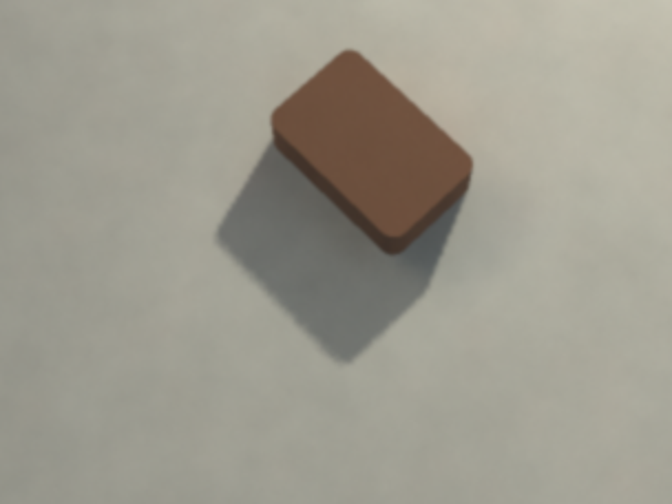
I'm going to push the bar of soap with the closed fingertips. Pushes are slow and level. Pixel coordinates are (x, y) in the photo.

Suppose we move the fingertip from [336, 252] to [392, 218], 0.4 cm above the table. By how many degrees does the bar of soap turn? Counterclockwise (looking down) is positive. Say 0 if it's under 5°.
17
